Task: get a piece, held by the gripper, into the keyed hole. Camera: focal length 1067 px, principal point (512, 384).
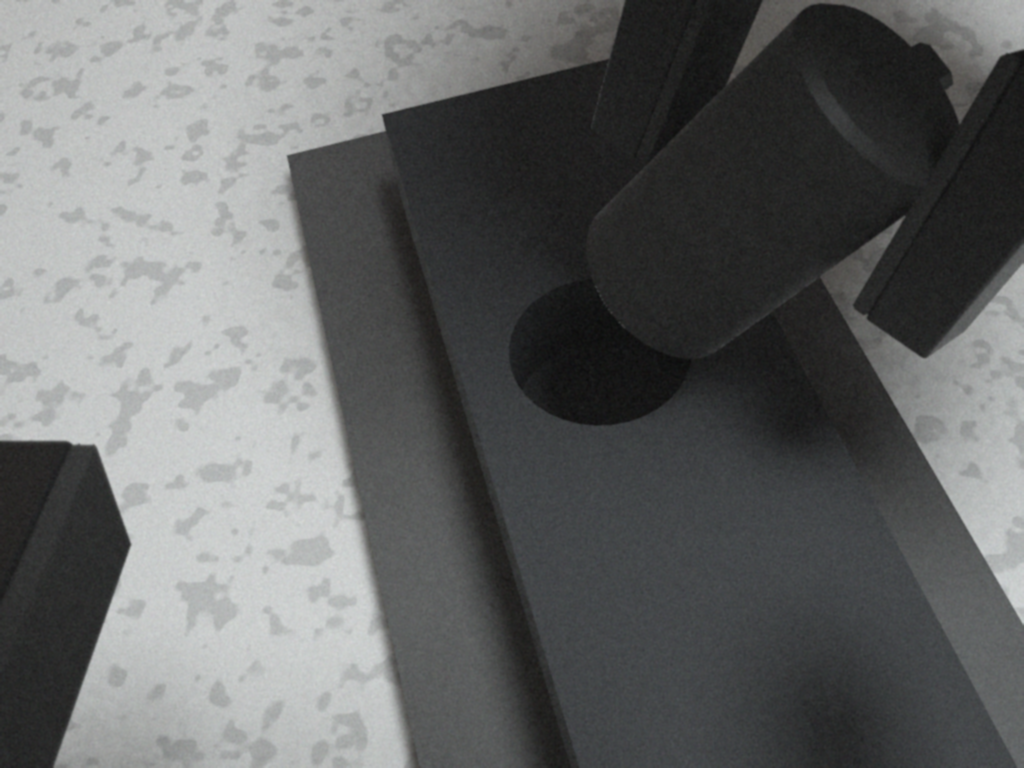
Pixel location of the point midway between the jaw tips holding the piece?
(768, 223)
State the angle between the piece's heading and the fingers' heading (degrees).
23°
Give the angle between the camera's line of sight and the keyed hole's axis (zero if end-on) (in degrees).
36°
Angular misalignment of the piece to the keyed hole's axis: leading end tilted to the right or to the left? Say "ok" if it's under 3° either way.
Left
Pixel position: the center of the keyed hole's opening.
(599, 348)
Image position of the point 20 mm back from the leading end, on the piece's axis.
(774, 182)
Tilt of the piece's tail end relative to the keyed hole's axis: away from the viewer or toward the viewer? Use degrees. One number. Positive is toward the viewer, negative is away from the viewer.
+2
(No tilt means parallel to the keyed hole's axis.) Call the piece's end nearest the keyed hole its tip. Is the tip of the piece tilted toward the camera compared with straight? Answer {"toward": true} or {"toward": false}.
{"toward": false}
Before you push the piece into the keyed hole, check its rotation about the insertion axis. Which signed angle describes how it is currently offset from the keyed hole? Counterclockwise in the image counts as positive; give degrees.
+28°
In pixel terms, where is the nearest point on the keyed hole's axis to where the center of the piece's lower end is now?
(598, 269)
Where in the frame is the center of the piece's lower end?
(657, 282)
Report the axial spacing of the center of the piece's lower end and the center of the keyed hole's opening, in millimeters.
15.8 mm
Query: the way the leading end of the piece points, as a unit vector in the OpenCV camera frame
[-0.50, 0.44, 0.75]
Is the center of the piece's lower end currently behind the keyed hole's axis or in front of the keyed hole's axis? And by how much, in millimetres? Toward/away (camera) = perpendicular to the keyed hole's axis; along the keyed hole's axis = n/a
In front, 2.0 mm
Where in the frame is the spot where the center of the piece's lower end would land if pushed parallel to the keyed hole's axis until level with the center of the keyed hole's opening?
(652, 361)
